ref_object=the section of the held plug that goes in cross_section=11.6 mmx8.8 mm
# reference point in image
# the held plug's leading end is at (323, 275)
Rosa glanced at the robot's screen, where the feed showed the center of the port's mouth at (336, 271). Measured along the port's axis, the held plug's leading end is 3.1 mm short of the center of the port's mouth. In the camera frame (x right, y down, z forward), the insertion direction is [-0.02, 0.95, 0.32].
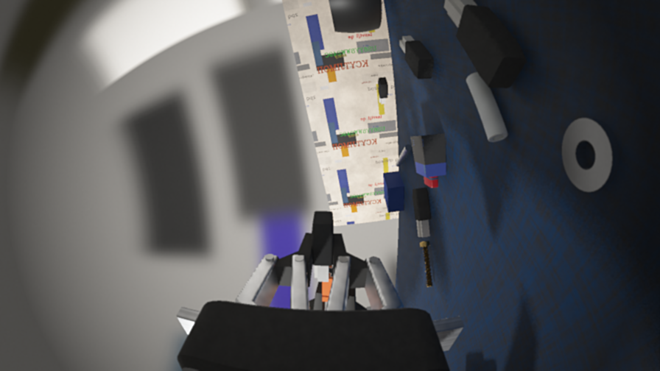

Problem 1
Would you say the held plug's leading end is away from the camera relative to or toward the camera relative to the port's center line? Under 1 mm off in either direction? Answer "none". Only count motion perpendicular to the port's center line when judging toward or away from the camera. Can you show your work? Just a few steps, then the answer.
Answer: Tip at (323, 275), port at (336, 271)
Gap along the axis ≈ 3.1 mm
Pushed straight in, it lands at (323, 279)
Its miss has a component of 8.6 px toward the camera
Scale that way ≈ 0.96 px/mm
Offset = 8.6 / 0.96 = 9.0 mm
So: toward
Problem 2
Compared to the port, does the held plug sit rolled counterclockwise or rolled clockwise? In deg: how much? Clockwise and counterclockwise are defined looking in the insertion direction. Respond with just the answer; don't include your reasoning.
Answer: counterclockwise, 7 degrees
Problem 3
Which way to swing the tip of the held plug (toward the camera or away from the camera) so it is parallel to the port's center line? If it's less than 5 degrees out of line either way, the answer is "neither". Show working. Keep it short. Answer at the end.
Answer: If it were straight, the held plug would be seen about 49° from end-on
It's seen about 48° from end-on
Its back end leans 49 - 48 = 1° toward the camera, so its tip points away from the camera
So: neither
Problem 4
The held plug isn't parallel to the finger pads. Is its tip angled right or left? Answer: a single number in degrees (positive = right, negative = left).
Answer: 0
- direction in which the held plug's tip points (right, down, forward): [-0.01, 0.94, 0.35]
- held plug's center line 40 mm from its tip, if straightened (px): (324, 220)
